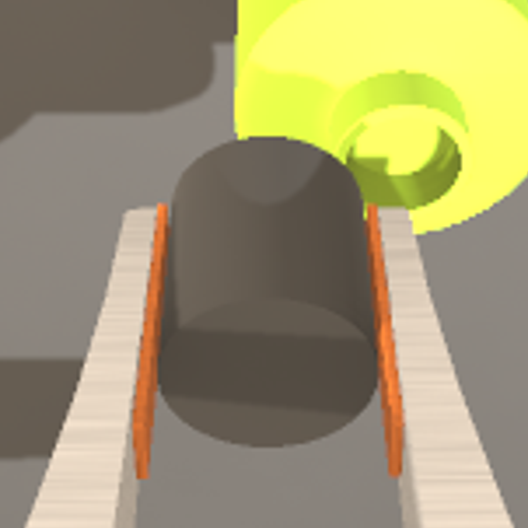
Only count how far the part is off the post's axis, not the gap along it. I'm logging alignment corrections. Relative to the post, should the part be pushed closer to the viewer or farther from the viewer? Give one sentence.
It should be pushed farther from the viewer.
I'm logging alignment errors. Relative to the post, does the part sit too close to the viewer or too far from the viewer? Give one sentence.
It sits too close to the viewer.
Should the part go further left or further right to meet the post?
right
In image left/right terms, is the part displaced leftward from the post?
Yes
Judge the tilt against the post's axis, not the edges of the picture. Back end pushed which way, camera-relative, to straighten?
Toward the camera.
